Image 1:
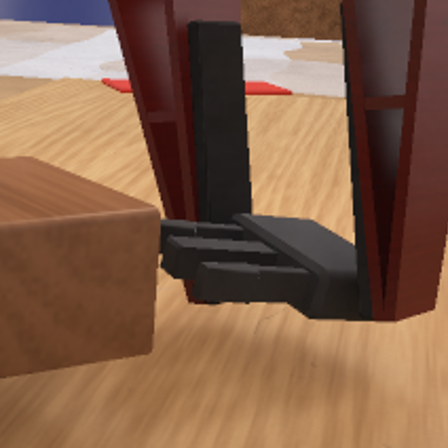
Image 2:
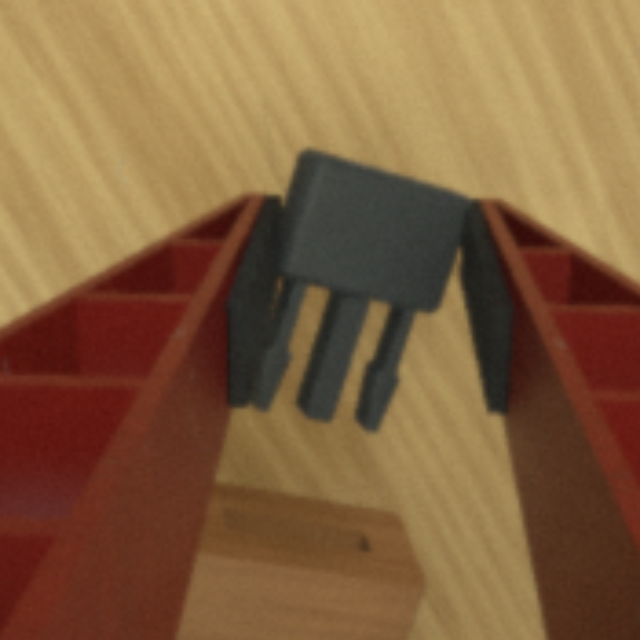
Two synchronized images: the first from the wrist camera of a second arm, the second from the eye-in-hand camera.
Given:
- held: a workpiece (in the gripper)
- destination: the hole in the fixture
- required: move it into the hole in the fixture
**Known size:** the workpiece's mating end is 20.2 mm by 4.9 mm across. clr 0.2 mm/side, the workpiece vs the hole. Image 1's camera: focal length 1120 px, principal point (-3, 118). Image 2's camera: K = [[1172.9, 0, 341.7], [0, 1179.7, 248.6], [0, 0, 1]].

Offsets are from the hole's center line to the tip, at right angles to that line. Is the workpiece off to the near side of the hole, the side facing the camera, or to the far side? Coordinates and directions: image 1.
far
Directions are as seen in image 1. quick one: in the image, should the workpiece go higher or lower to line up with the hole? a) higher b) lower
a
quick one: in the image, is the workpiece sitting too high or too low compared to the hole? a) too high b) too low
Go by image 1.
b
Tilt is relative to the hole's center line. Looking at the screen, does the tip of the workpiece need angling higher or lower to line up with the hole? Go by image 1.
Lower
